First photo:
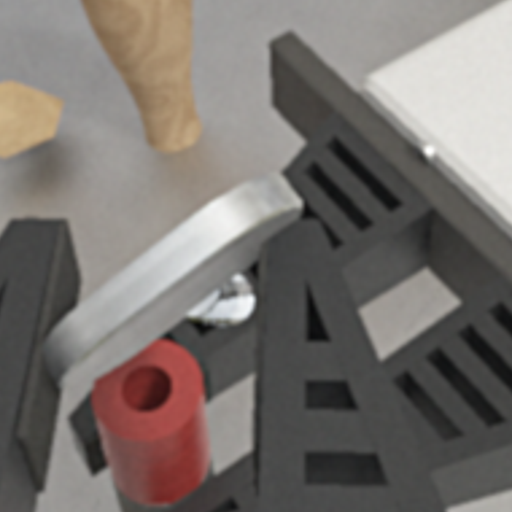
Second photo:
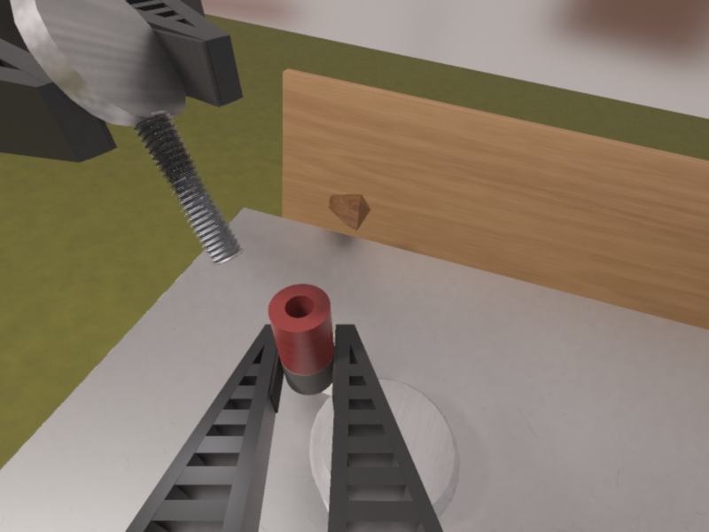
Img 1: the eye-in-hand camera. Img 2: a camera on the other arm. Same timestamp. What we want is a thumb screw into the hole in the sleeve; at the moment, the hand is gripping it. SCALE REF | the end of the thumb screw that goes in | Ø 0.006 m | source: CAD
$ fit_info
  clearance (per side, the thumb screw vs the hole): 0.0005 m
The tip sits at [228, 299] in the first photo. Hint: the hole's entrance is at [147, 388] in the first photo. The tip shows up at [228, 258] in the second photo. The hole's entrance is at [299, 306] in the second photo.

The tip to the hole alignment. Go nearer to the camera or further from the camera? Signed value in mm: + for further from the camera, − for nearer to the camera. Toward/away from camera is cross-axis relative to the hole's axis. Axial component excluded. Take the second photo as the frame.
+5.3
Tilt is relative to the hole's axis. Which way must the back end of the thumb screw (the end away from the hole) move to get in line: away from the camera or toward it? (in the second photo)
Toward it
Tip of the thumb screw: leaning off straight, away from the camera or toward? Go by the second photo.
Toward
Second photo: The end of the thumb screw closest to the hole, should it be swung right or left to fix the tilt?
It should be swung left.
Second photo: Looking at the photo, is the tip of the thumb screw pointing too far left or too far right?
It's pointing too far right.
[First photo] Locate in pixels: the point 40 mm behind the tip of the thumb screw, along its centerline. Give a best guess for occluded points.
[161, 276]
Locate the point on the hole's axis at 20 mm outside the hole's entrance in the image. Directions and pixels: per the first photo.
[130, 302]
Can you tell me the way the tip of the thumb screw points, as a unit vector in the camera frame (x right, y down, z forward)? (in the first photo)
[0.11, 0.30, 0.95]
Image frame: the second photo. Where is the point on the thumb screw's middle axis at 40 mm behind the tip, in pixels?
[89, 9]
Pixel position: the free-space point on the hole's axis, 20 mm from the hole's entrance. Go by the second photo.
[287, 241]
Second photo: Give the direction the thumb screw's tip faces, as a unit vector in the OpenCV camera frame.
[0.38, 0.86, 0.33]
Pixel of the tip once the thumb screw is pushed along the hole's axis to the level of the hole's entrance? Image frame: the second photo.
[255, 337]
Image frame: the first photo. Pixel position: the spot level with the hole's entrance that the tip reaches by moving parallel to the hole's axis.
[238, 402]
